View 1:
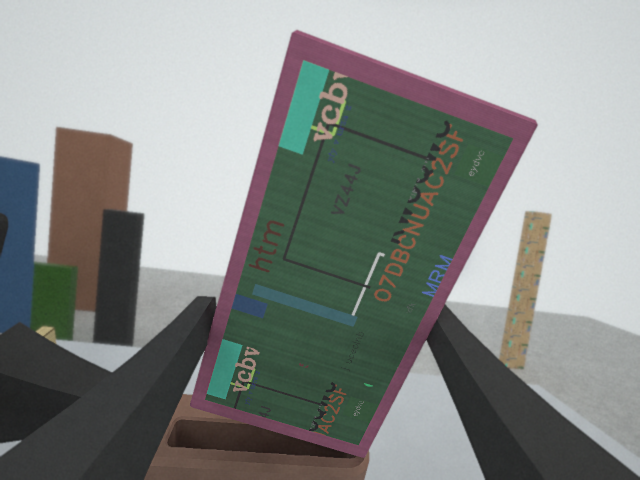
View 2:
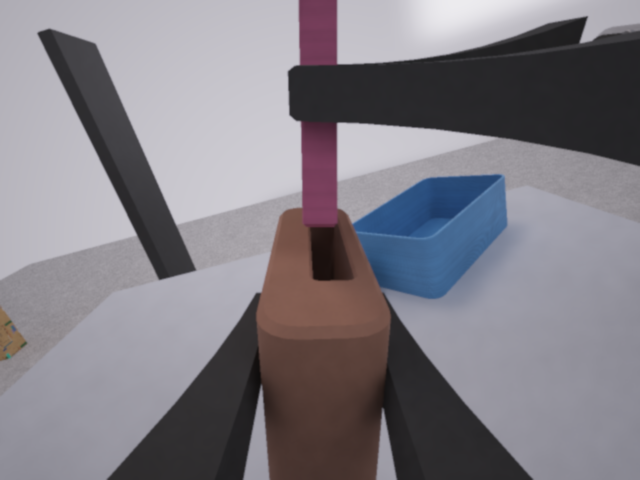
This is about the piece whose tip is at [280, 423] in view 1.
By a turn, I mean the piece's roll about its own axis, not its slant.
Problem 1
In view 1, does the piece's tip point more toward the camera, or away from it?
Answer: away

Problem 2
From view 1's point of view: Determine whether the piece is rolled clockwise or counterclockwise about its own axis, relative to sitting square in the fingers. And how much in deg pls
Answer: clockwise, 2°

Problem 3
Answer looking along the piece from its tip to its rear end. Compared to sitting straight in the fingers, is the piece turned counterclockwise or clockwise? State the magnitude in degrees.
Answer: counterclockwise, 2°

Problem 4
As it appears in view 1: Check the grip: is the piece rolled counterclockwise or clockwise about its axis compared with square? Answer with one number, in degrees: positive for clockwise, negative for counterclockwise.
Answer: +2
